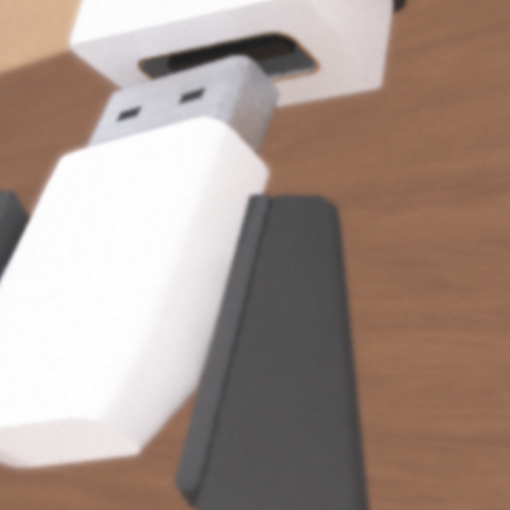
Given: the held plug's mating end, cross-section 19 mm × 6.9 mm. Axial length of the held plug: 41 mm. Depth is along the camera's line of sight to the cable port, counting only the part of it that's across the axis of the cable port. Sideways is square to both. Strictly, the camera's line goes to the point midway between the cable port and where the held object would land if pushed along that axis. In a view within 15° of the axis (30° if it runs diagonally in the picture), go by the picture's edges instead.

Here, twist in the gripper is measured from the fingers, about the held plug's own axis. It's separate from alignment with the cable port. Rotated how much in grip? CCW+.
+24°
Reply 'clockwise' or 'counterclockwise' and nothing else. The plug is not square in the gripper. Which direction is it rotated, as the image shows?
counterclockwise
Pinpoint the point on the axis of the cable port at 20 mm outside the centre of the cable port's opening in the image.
[190, 234]
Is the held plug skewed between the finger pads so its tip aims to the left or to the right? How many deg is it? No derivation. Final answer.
4 deg right
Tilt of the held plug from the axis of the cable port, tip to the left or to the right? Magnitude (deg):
7 deg right
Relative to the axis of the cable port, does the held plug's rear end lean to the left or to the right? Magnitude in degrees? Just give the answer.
7 deg left
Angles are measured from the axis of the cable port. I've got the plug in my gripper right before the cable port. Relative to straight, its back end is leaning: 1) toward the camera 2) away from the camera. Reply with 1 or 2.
1
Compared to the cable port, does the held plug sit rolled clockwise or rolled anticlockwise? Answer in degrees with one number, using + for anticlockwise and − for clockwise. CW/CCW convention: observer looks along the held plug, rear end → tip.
4
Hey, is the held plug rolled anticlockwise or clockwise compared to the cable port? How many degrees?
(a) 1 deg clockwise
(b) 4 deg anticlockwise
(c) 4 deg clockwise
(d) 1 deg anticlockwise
b
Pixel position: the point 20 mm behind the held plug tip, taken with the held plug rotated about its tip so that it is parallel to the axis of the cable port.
[154, 265]
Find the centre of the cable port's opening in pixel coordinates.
[228, 66]
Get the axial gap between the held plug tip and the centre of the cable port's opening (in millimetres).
3.0
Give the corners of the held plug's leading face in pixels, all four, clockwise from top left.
[106, 93], [247, 50], [286, 96], [149, 134]
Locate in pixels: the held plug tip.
[195, 94]
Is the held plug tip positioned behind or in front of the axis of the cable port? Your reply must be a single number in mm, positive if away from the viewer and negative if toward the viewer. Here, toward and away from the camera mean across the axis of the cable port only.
2.5
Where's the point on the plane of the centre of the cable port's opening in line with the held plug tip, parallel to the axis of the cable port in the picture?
[201, 71]
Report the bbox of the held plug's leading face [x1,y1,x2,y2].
[106, 50, 286, 134]
